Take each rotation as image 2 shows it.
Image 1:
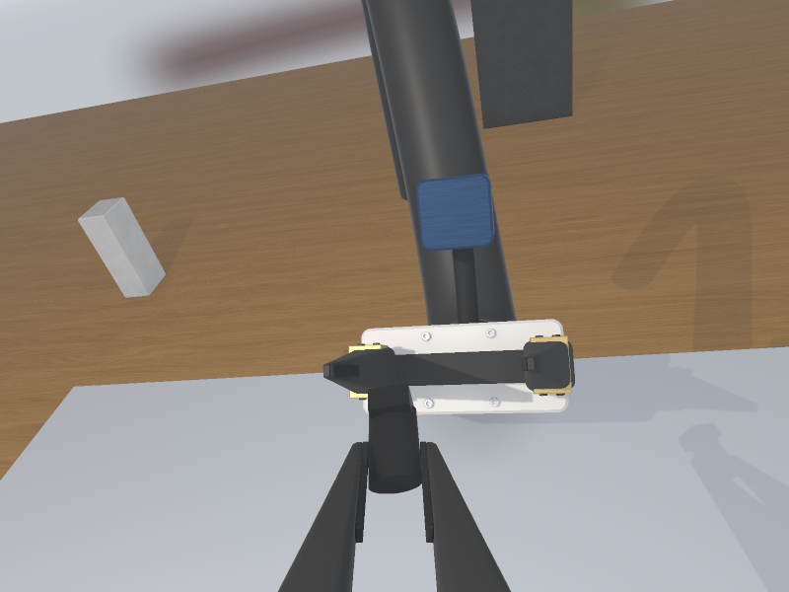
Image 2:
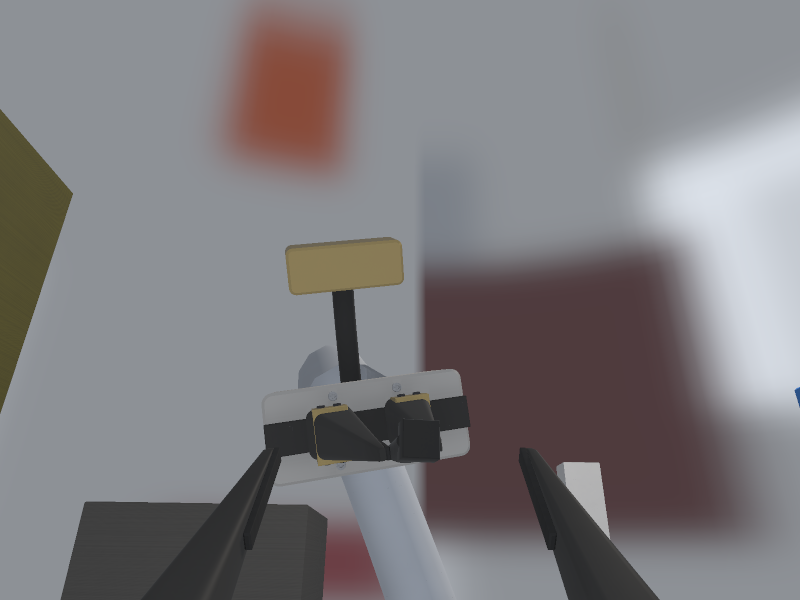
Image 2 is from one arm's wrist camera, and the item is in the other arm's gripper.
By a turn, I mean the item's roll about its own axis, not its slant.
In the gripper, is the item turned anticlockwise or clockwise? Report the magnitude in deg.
11 deg clockwise
